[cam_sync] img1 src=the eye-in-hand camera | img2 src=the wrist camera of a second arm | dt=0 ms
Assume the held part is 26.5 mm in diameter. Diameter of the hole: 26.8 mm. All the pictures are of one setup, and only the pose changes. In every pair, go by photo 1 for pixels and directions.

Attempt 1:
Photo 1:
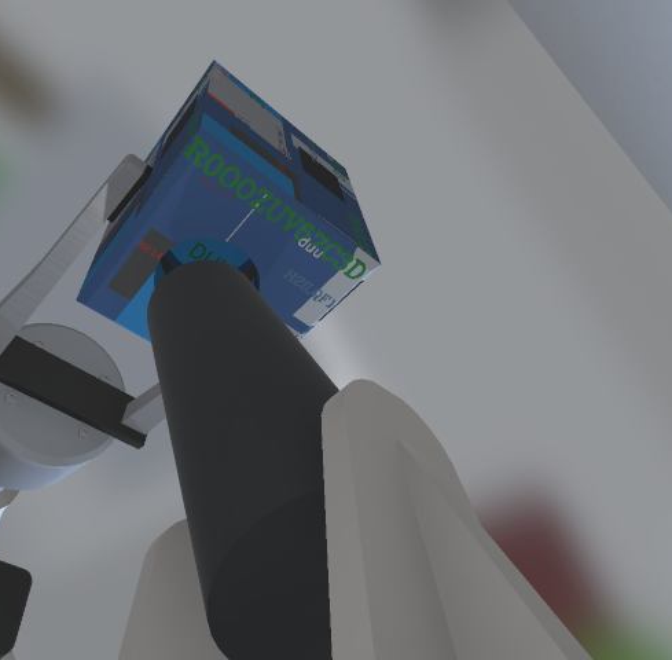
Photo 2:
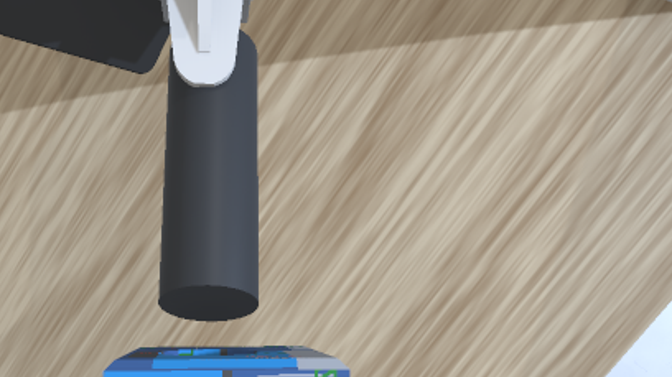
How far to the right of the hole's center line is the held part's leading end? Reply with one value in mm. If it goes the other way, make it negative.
0
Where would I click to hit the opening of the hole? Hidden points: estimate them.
(206, 285)
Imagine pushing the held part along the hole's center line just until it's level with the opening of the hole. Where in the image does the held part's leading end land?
(207, 285)
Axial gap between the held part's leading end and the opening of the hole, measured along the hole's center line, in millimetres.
13 mm

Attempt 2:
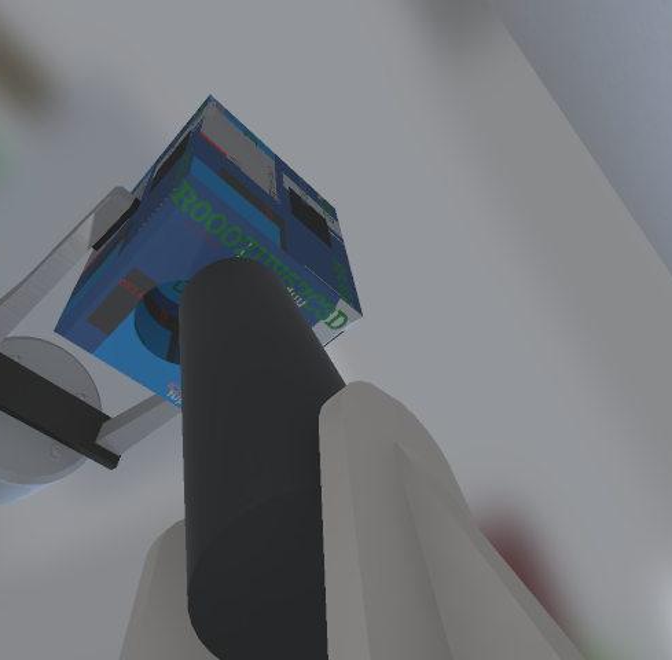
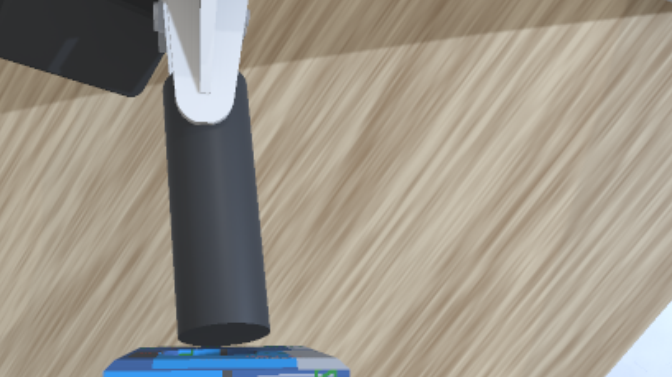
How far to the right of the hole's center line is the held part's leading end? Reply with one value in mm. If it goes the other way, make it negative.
11
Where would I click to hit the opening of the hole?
(187, 325)
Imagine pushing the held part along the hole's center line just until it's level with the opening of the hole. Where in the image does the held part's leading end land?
(235, 302)
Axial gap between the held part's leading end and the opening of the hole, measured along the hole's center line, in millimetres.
4 mm

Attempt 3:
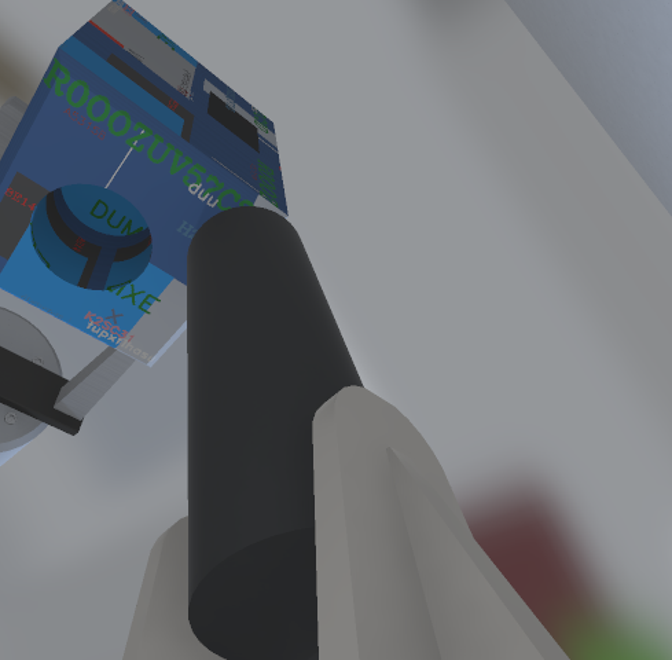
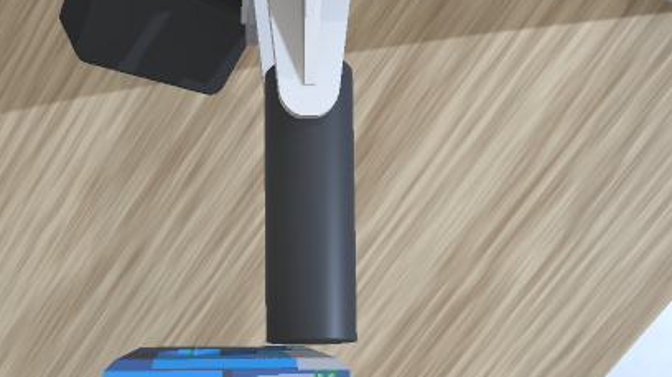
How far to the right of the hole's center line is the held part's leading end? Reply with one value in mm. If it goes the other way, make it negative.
34
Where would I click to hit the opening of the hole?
(91, 240)
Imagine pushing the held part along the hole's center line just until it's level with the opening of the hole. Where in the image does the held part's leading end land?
(245, 258)
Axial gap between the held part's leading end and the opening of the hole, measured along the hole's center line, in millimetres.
2 mm
